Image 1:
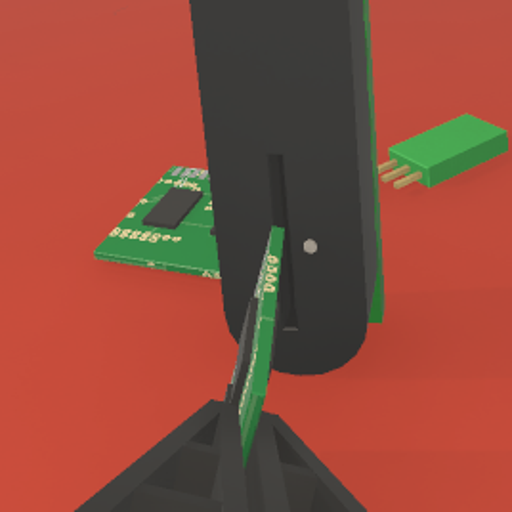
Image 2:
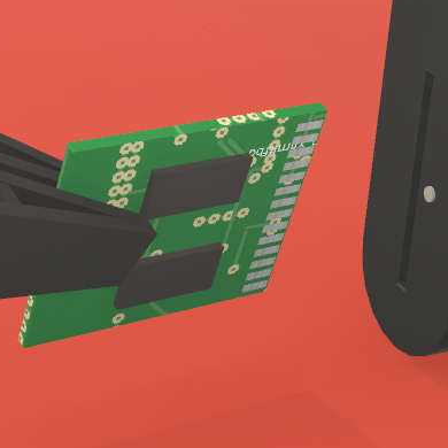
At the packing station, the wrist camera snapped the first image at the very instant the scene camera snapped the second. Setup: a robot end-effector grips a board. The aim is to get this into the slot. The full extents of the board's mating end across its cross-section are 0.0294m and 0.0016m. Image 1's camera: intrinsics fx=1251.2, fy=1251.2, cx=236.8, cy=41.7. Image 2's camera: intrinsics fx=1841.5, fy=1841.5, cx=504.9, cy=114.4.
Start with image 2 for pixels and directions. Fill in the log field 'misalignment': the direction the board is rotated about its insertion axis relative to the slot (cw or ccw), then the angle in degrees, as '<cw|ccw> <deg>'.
cw 17
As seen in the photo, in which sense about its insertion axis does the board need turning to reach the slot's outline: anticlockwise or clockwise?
anticlockwise
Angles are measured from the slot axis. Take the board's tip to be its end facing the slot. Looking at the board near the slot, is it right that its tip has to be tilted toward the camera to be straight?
Yes
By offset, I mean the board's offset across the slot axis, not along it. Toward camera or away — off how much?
1.4 mm away from the camera.
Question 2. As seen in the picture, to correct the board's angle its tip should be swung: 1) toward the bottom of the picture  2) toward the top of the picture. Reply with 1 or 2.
1
